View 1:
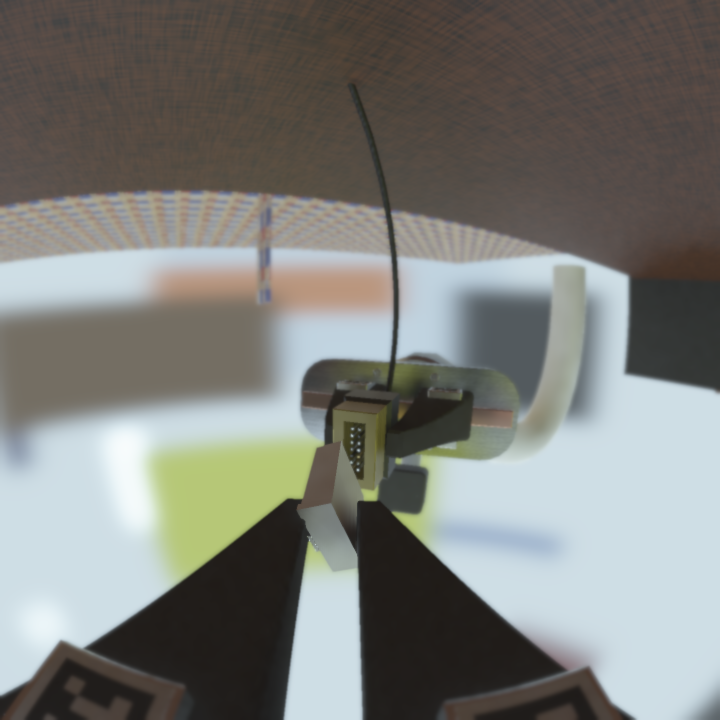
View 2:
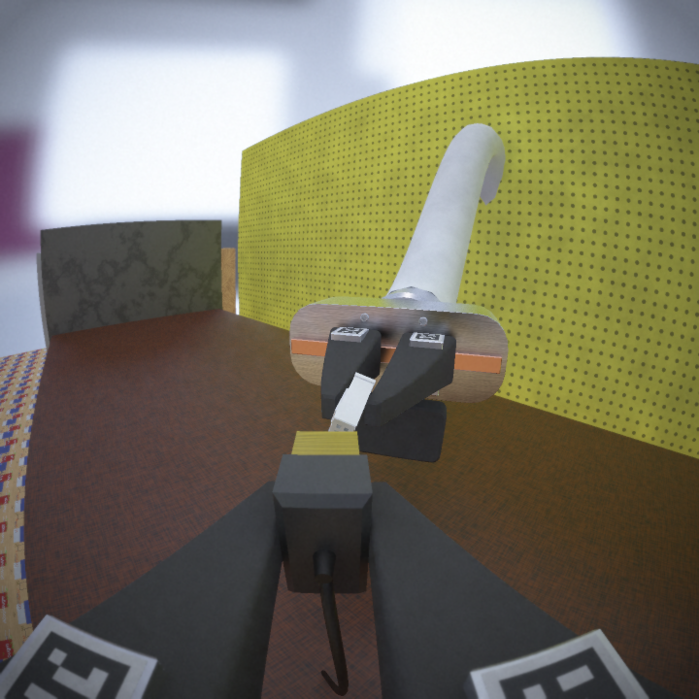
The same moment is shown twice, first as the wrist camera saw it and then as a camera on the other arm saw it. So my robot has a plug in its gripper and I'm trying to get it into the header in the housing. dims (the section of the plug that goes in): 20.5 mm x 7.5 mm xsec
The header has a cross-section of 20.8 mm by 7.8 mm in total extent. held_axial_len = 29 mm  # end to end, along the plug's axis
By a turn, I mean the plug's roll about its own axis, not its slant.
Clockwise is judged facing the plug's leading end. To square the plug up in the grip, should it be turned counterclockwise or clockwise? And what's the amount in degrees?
Counterclockwise, 20.1°
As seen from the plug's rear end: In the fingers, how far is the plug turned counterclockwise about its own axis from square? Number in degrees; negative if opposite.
20.1
